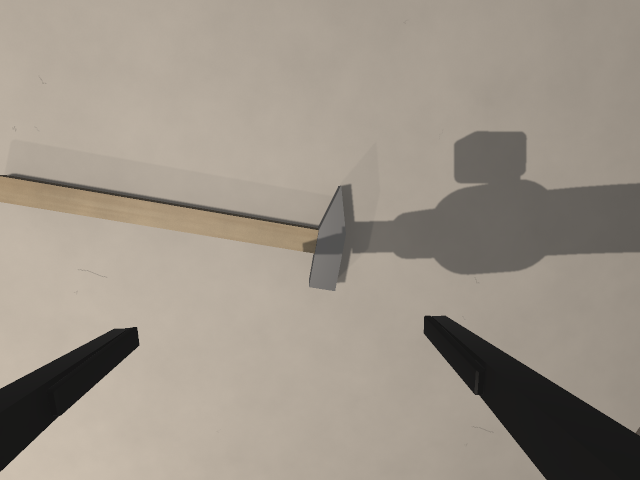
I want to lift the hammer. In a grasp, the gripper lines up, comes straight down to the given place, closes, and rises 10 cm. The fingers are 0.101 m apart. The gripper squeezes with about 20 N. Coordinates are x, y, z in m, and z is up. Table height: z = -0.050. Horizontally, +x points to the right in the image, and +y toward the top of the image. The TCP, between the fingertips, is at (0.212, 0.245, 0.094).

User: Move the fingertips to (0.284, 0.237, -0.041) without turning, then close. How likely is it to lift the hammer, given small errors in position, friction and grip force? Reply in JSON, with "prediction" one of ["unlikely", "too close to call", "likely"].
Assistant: {"prediction": "unlikely"}
